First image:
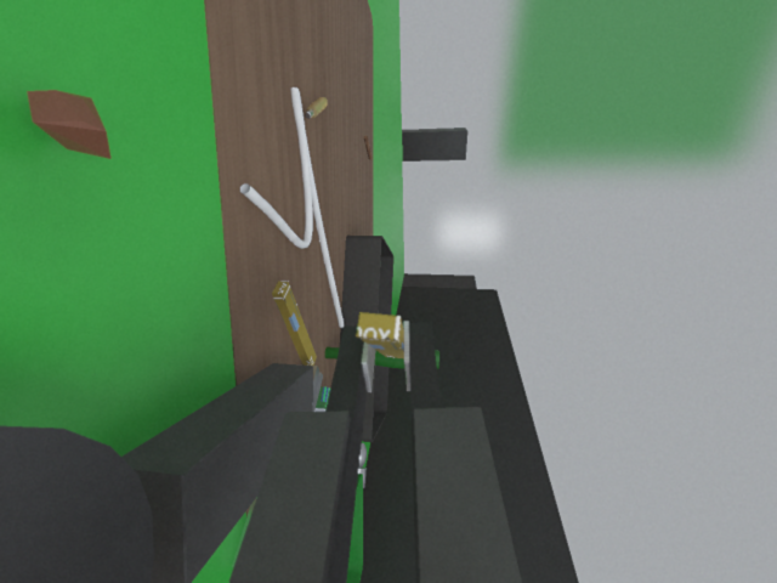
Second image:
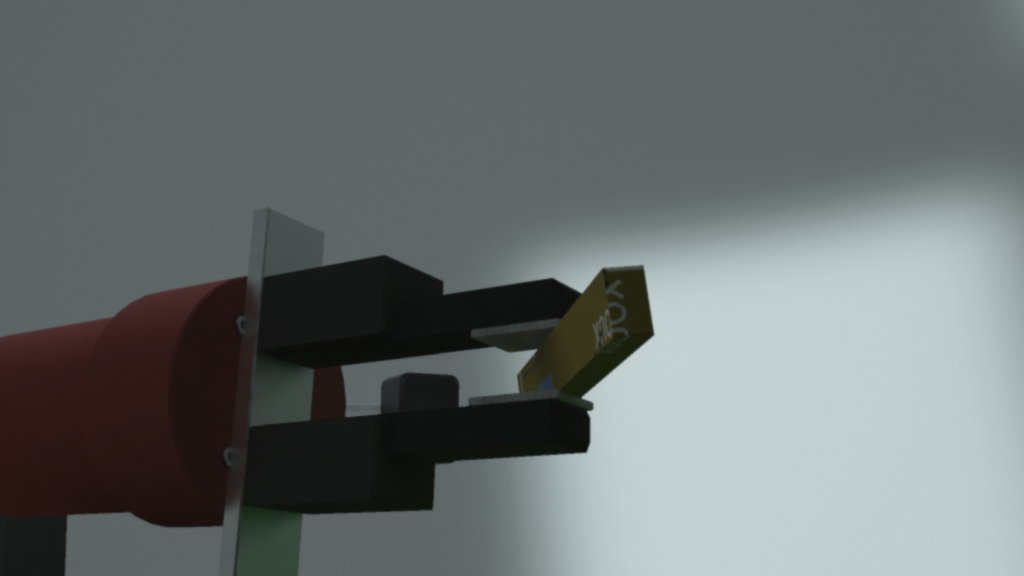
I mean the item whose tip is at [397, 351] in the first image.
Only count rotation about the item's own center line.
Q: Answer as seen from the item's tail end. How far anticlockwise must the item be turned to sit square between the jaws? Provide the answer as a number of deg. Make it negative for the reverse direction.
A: 8
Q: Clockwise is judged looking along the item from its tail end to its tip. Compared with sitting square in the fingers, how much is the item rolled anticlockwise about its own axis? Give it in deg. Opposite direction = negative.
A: -8
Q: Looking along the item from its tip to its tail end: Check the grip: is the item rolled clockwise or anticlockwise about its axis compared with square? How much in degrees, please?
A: Anticlockwise, 8°
